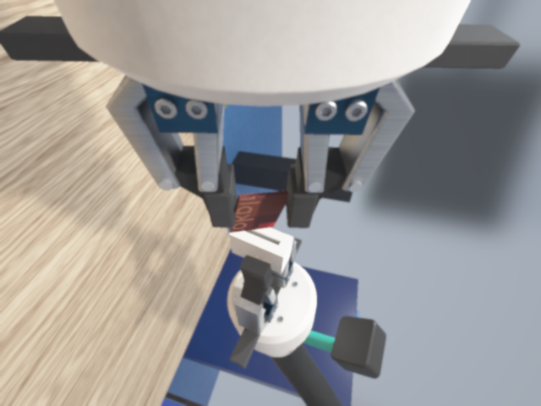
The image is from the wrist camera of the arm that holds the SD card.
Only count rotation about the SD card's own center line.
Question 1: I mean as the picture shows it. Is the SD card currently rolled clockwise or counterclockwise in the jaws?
Counterclockwise
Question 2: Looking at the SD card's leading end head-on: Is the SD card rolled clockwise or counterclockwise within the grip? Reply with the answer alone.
Clockwise
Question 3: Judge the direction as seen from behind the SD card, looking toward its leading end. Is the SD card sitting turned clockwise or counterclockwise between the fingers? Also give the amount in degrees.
15.1° counterclockwise
